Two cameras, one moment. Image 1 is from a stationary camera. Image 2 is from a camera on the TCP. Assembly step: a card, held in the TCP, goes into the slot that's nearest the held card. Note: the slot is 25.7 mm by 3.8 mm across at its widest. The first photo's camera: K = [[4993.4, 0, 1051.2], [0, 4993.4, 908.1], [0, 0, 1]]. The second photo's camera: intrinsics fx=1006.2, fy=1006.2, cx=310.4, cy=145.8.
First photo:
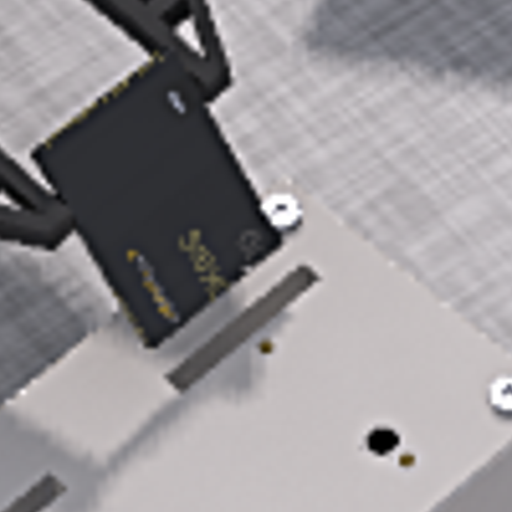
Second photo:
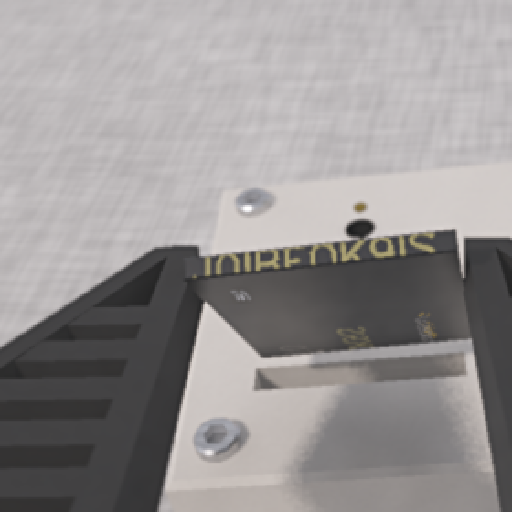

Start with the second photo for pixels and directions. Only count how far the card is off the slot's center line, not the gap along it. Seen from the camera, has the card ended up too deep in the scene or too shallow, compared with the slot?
Too shallow

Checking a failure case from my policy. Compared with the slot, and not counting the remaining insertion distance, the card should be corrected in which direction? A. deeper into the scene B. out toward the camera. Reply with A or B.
A

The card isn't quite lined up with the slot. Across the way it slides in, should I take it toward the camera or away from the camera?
away

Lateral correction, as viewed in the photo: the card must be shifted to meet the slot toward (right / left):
Left

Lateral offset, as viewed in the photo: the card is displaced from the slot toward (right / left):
Right

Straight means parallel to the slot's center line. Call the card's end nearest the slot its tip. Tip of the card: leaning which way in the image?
Right

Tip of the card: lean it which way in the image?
Left

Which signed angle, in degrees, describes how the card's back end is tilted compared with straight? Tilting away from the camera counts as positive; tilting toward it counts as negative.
-31°

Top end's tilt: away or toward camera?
toward

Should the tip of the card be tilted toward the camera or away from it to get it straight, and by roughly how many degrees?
Toward the camera, 31°
